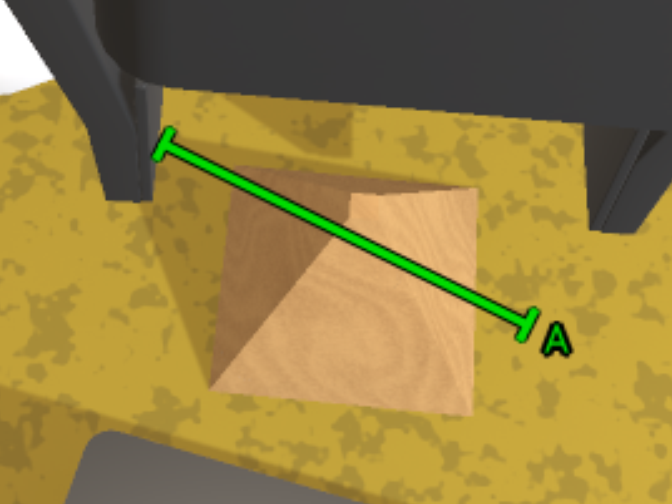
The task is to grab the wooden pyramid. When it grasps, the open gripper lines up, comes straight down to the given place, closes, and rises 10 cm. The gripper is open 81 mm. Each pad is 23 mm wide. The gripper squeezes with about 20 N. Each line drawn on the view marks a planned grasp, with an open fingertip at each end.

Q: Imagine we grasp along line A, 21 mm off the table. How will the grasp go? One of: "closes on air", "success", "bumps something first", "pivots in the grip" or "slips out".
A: slips out
